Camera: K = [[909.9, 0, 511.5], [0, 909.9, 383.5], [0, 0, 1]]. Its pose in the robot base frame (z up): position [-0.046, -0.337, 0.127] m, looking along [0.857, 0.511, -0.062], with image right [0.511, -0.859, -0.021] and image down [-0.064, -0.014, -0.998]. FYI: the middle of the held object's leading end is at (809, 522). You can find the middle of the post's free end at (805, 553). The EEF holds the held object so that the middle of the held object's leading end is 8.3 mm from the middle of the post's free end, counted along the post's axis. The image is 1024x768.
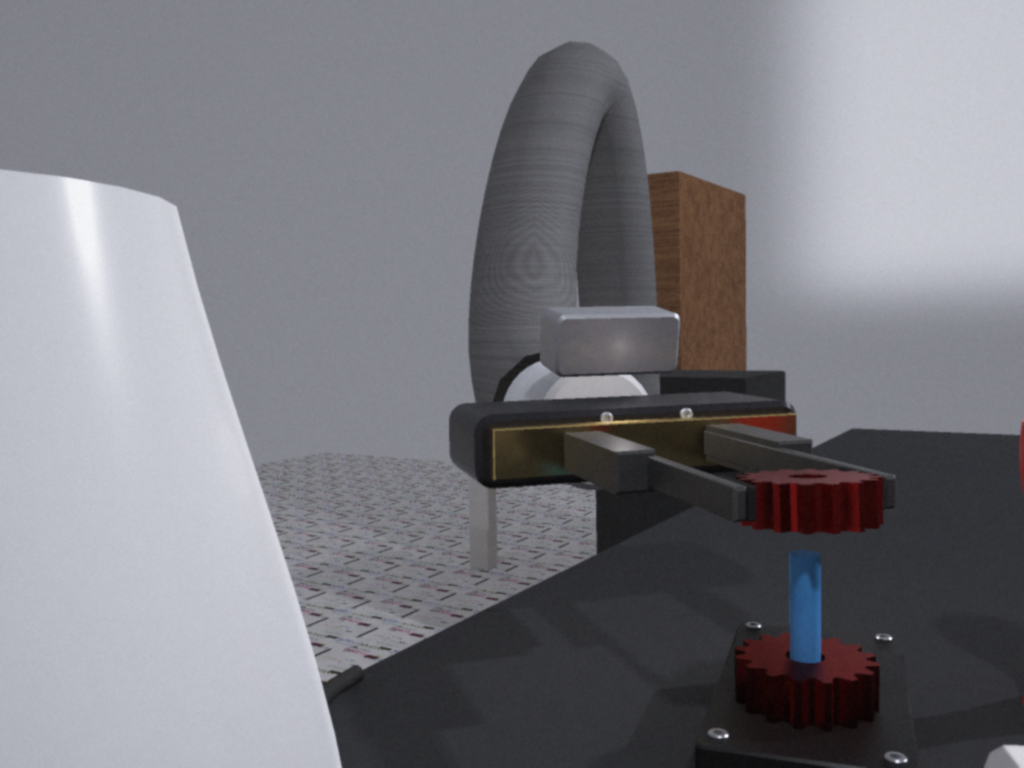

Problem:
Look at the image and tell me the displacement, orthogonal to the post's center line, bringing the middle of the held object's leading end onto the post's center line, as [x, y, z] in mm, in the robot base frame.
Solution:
[-2.6, 0.4, 0.0]
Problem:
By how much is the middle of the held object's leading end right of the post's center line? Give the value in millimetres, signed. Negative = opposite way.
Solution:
1
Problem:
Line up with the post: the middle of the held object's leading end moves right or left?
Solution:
left
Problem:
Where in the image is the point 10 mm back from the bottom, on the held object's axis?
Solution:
(807, 486)
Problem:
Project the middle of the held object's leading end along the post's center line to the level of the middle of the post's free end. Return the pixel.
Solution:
(809, 551)
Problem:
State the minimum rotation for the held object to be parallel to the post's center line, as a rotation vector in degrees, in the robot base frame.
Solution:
[2, -2, 0]
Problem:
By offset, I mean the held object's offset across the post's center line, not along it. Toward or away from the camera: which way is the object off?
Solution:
Away from the camera
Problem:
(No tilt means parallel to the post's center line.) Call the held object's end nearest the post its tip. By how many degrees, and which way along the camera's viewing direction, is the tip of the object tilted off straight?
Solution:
3° toward the camera
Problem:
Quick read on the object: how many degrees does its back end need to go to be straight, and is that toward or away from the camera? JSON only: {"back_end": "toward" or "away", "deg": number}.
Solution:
{"back_end": "toward", "deg": 3}
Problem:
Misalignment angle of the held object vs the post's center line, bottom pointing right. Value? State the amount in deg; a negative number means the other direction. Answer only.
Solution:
2
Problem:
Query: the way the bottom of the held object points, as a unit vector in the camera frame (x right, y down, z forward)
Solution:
[0.03, 1.00, 0.01]
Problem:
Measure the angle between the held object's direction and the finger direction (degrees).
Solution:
86 degrees
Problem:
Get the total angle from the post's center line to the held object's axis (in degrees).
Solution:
3 degrees
